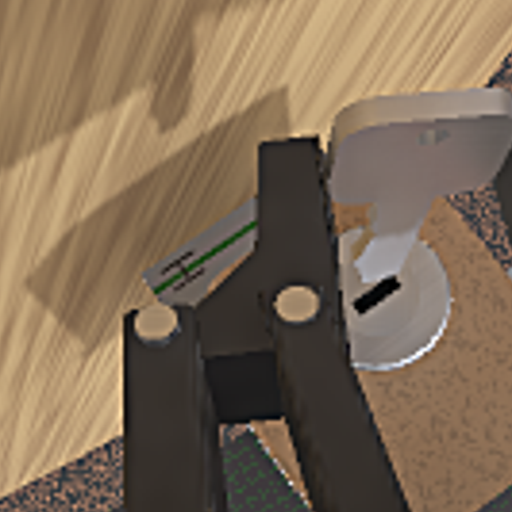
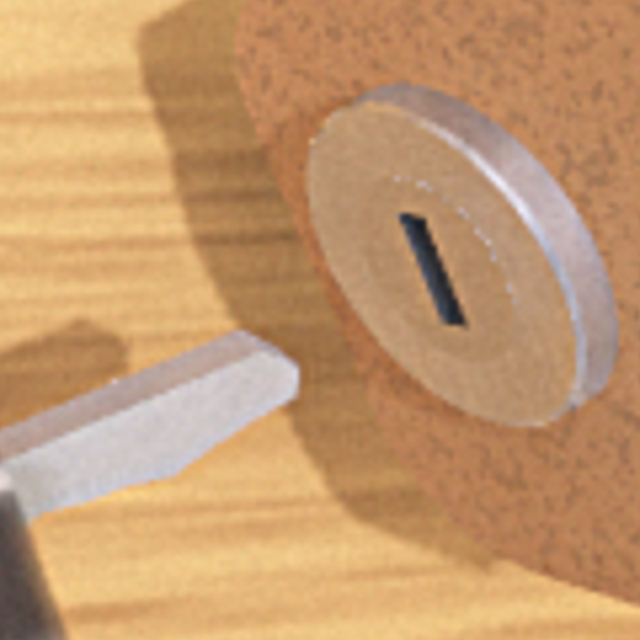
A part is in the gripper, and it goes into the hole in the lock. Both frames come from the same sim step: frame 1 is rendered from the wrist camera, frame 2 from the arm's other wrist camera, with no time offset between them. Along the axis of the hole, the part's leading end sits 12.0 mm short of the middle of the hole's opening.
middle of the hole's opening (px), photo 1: x=376, y=294
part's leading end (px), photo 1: x=368, y=274
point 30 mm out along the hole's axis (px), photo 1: x=385, y=245
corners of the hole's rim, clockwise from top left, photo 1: x=350, y=303, x=392, y=273, x=402, y=286, x=360, y=316
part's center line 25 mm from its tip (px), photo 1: x=394, y=210
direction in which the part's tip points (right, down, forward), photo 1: [-0.05, 0.49, 0.87]
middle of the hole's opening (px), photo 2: x=433, y=270
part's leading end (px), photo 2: x=285, y=370
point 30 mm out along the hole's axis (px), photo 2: x=72, y=495
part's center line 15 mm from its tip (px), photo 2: x=92, y=453
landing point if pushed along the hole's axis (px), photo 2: x=426, y=283
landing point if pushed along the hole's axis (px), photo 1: x=365, y=292

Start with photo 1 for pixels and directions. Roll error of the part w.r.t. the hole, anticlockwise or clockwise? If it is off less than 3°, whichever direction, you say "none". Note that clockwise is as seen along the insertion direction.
clockwise

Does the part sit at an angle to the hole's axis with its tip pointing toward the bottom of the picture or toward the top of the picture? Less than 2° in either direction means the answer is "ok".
down

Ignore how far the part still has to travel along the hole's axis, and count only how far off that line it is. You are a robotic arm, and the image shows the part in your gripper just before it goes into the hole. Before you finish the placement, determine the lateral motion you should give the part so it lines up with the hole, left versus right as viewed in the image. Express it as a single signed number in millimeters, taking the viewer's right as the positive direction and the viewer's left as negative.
+1.8 mm

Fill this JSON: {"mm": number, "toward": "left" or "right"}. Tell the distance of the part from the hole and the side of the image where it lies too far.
{"mm": 1.8, "toward": "left"}

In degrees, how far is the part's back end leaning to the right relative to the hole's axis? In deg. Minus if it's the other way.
6

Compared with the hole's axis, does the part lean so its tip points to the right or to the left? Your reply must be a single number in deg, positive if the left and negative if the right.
6

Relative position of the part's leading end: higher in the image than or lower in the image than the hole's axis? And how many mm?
0.5 mm higher
